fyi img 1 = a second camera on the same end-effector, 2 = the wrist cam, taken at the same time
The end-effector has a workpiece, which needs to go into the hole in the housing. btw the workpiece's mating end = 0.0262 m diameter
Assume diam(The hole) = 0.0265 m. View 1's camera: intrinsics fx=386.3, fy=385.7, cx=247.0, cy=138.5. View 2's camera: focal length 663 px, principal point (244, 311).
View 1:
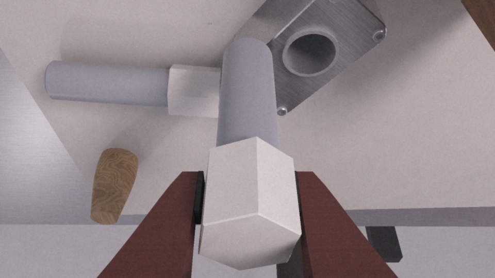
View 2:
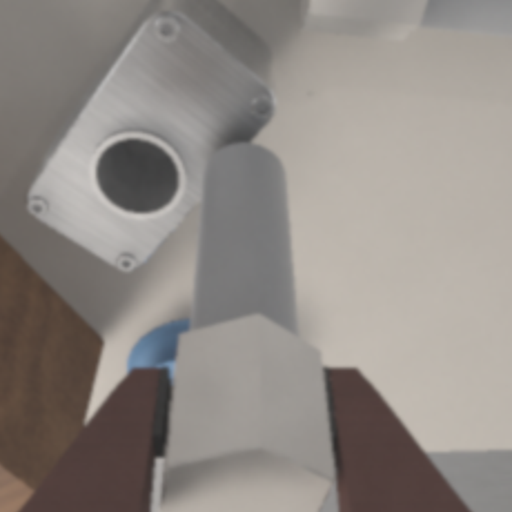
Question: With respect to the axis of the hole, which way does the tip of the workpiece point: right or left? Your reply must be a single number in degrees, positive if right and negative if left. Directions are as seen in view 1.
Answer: -1

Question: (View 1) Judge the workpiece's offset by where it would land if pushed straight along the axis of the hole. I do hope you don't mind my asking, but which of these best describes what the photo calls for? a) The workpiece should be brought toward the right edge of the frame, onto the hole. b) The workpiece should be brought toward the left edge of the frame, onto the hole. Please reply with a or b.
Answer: a

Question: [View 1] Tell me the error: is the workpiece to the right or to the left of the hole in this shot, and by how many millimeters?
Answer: To the left, 33.5 millimeters

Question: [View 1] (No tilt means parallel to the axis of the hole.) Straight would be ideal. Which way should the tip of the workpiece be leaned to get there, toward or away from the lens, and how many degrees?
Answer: Toward the lens, 5°
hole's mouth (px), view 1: (310, 54)
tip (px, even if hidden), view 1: (247, 57)
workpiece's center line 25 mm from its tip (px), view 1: (247, 85)
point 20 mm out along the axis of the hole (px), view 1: (314, 79)
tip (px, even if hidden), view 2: (244, 176)
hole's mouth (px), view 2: (137, 177)
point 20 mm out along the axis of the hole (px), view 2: (129, 209)
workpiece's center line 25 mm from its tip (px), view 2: (244, 224)
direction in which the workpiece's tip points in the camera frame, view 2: [0.00, -0.70, 0.72]
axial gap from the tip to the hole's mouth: 0.12 cm
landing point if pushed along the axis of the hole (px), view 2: (244, 174)
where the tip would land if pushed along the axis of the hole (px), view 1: (247, 56)

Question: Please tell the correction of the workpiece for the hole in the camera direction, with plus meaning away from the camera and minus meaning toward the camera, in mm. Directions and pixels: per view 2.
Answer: +6.6 mm

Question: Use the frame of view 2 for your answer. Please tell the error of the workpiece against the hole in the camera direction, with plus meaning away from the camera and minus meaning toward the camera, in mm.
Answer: -6.6 mm
